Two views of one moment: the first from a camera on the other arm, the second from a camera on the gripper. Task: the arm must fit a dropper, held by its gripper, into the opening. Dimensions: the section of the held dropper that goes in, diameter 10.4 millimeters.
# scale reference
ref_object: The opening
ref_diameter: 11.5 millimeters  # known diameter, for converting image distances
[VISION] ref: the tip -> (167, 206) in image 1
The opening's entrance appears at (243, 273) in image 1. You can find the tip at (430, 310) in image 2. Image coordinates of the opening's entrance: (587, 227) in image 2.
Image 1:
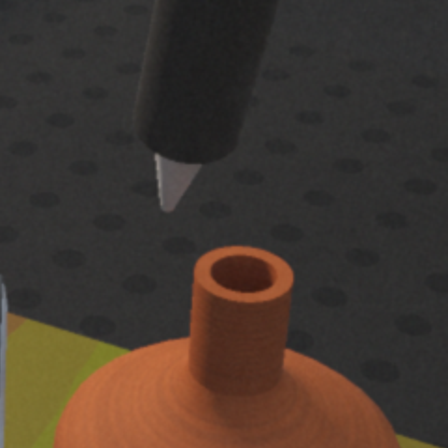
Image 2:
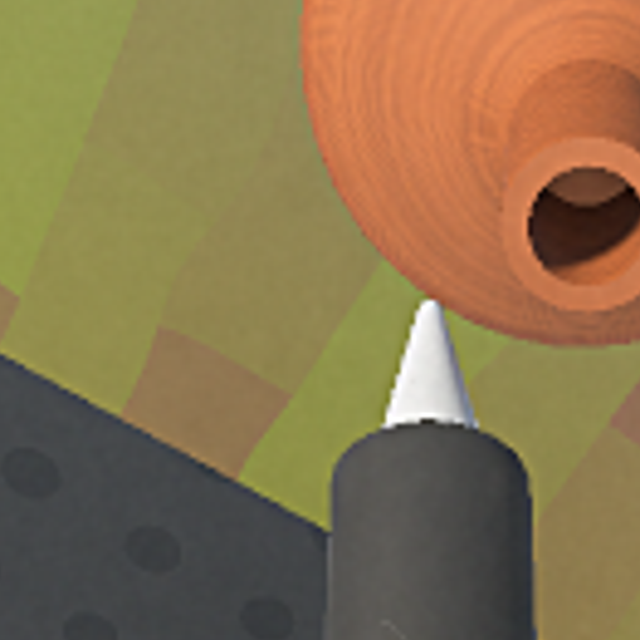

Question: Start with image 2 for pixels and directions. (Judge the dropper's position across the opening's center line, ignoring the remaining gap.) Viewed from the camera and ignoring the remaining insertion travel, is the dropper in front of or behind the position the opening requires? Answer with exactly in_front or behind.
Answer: behind
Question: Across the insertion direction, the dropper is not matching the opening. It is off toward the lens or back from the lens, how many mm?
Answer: Back from the lens, 2.1 mm.
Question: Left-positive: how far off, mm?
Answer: 13.9 mm
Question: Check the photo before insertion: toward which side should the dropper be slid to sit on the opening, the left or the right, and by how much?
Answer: The right, 13.9 mm
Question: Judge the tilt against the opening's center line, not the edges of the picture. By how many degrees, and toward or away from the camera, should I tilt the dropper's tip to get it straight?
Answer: 19 degrees, away from the camera.
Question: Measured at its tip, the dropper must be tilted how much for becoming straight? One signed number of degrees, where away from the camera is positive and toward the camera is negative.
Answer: +19°
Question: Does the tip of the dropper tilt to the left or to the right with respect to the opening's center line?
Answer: left
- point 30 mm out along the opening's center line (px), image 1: (258, 118)
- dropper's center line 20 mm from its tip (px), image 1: (187, 124)
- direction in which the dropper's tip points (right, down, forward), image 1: [-0.04, 0.65, 0.76]
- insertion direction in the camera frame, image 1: [0.03, 0.86, 0.52]
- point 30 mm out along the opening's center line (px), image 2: (589, 384)
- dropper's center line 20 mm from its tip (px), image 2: (431, 488)
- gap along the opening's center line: 14.9 mm
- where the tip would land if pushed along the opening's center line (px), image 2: (440, 237)
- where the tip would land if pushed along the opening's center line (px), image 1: (163, 281)
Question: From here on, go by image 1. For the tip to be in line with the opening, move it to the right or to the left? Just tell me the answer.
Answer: right
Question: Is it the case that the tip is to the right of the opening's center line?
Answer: no
